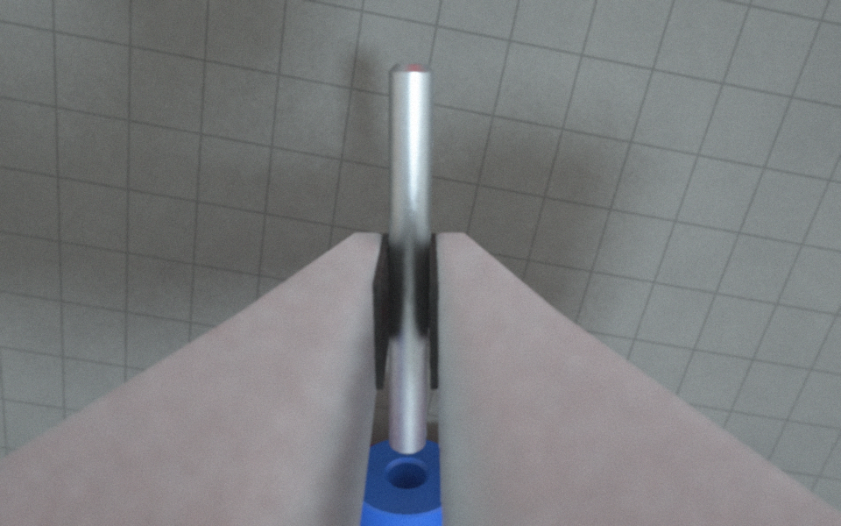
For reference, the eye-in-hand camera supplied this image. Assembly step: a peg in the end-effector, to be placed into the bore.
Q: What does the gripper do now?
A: It's lined up and straight, so guide it straight in.
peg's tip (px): [407, 446]
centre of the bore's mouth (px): [407, 472]
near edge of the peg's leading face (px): [407, 454]
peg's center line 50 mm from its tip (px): [410, 193]
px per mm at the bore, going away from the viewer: 3.5
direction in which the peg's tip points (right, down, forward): [-0.02, 0.94, 0.35]
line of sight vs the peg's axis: 52°
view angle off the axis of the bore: 50°
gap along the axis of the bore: 6.3 mm
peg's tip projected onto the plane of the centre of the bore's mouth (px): [407, 472]
